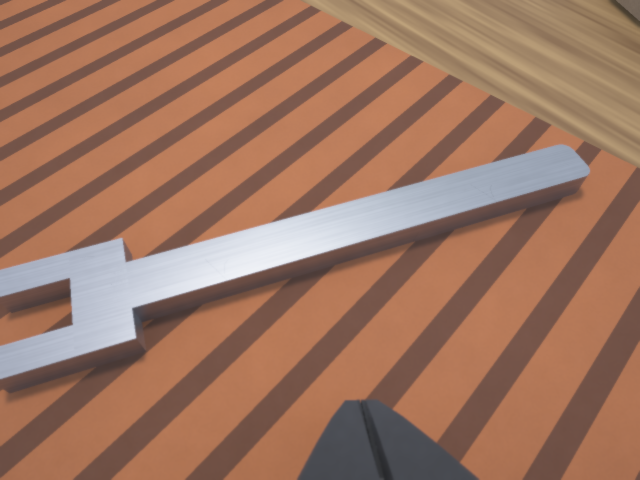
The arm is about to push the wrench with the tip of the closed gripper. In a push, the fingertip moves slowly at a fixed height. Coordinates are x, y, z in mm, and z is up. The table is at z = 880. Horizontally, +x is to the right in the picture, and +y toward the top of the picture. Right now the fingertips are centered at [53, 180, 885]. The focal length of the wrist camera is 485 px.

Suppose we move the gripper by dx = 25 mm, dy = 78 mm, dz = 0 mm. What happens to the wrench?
It slides, and turns counterclockwise by about 15° (seen from above).
